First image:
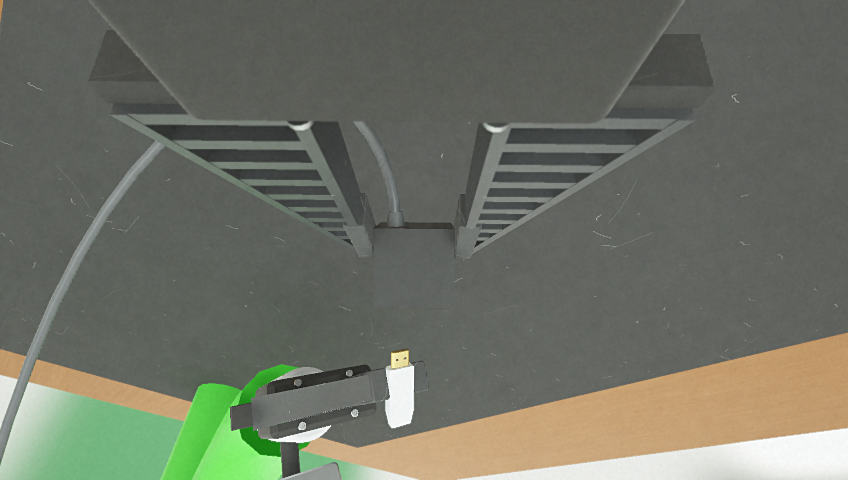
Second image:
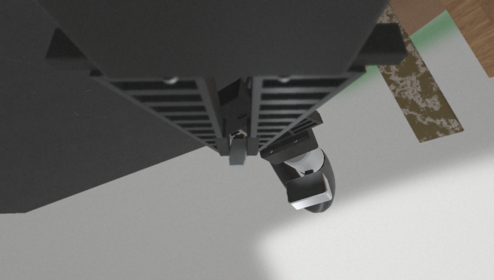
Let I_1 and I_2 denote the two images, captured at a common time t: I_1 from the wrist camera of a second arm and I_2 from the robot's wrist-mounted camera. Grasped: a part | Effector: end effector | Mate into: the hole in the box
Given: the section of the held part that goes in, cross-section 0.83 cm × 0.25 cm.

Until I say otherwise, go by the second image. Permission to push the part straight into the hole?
No. Twist the part 29° counterclockwise, as seen from its tail end. Move the part 3.6 mm towards the camera. Then push it straight in.
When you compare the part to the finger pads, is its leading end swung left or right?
Right
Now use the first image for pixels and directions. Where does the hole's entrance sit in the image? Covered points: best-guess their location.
(395, 301)
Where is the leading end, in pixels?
(399, 350)
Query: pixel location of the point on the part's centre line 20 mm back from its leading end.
(399, 394)
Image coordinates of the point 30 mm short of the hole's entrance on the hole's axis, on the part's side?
(395, 367)
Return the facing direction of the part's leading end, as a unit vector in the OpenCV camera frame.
[0.01, -0.99, -0.12]
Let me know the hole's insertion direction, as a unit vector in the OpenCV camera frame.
[0.01, -0.99, -0.13]
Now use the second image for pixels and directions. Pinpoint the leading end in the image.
(239, 135)
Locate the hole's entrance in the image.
(241, 116)
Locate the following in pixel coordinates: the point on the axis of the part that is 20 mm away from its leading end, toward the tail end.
(238, 153)
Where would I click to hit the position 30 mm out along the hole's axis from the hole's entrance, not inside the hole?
(239, 139)
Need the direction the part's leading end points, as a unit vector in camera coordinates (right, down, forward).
[0.04, -0.66, 0.75]
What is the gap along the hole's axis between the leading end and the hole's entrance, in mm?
21.0
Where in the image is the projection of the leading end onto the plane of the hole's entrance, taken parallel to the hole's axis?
(241, 119)
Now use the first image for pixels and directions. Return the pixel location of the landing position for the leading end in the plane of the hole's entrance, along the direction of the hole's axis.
(400, 303)
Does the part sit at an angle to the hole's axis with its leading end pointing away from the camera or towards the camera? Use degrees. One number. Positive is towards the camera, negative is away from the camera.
-1
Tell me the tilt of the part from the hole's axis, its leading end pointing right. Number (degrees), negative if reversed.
0
